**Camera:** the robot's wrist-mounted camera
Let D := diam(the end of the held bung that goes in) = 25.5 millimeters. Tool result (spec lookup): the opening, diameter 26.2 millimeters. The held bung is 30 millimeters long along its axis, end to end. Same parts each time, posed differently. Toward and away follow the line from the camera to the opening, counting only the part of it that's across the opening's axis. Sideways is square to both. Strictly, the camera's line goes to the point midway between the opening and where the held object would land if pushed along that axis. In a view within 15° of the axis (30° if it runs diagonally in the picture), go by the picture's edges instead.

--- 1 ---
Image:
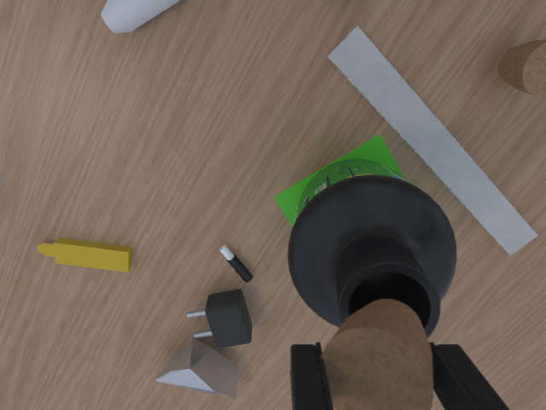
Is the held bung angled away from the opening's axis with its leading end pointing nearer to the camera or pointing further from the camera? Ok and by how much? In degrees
9° further
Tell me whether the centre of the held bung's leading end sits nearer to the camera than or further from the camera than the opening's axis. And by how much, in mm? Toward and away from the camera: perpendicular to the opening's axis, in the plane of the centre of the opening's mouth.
2.4 mm further

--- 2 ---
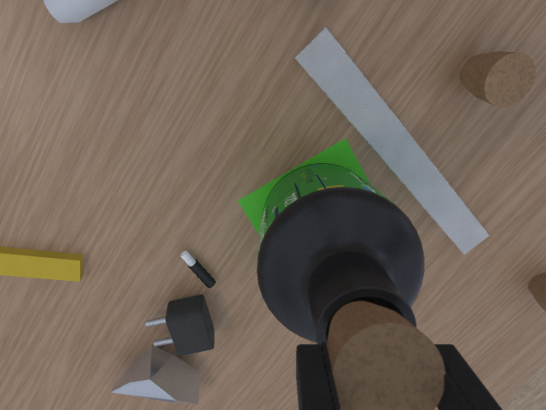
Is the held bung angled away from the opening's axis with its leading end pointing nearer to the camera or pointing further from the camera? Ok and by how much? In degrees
10° further
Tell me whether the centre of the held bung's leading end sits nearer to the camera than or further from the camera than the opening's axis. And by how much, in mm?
3.1 mm nearer

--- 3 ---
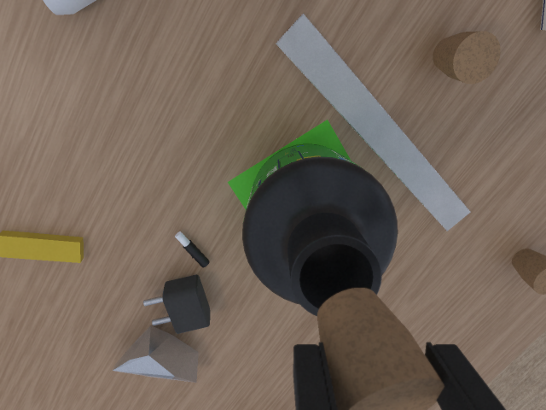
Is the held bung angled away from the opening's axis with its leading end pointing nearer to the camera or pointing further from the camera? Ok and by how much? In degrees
28° nearer
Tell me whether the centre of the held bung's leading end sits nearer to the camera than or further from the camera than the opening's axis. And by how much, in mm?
0.1 mm further

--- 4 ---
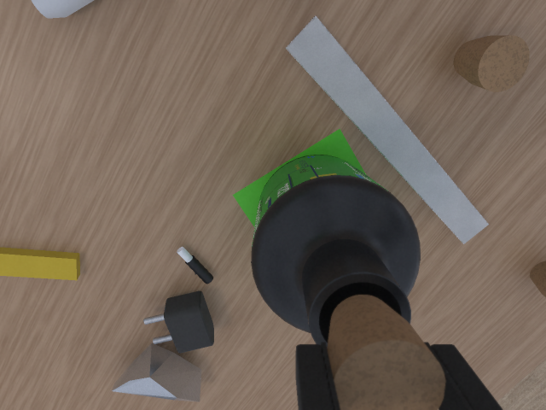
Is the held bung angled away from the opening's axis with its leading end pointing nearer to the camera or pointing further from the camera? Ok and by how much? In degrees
0°
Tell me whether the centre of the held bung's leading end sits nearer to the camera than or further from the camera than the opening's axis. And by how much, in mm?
0.0 mm

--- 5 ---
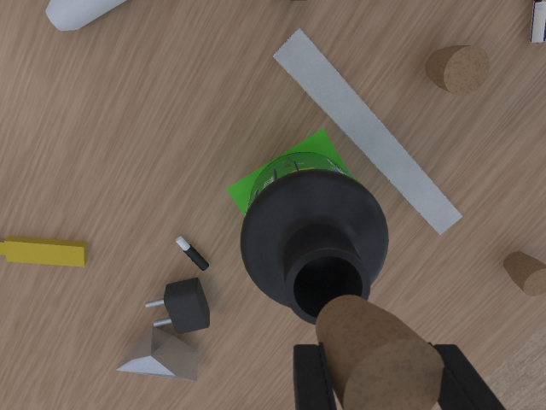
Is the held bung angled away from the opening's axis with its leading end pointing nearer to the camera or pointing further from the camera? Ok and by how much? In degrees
5° nearer
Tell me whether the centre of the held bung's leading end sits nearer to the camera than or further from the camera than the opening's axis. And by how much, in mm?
0.8 mm nearer

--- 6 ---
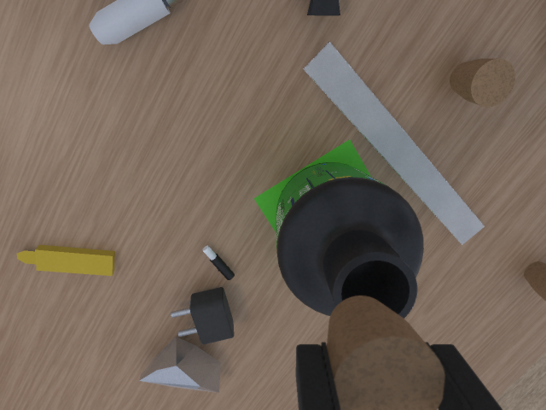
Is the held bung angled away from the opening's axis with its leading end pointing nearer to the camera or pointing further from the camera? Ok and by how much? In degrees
1° nearer
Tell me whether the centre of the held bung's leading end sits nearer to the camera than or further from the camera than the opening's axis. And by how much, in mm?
7.6 mm nearer

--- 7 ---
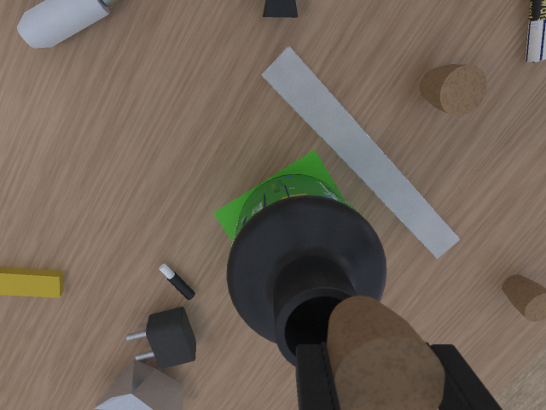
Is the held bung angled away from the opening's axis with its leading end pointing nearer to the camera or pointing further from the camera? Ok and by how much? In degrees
0°
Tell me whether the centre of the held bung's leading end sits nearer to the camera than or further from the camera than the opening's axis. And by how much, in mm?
3.7 mm nearer

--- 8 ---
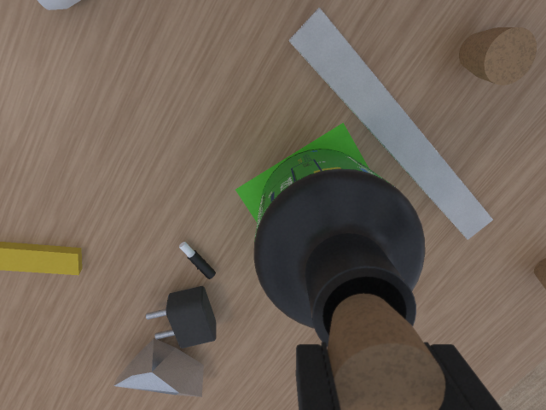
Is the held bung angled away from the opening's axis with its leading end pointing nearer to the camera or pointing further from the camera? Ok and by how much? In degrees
1° nearer
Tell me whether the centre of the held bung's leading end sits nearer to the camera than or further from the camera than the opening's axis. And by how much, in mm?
1.5 mm further
